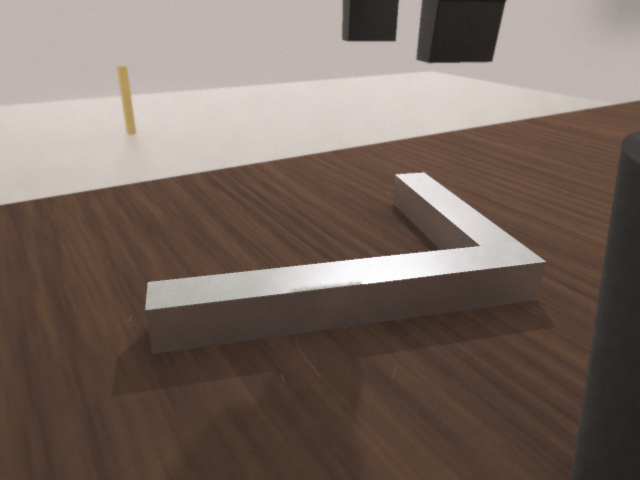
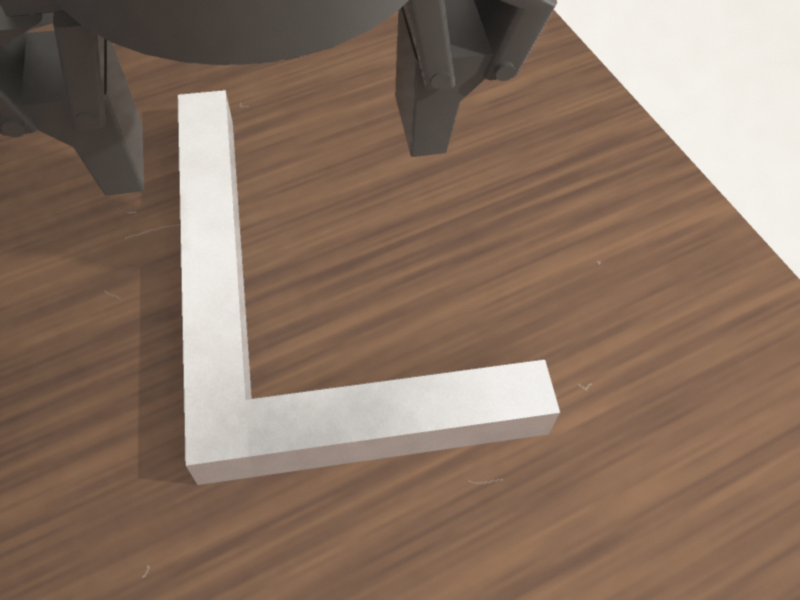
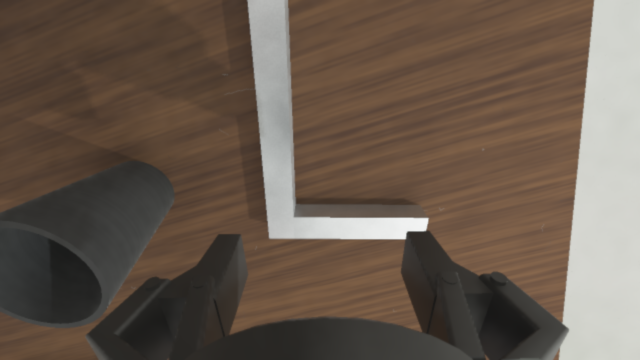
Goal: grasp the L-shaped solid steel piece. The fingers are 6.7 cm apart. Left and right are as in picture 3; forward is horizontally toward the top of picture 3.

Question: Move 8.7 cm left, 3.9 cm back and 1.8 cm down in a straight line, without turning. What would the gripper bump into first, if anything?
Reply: The cup
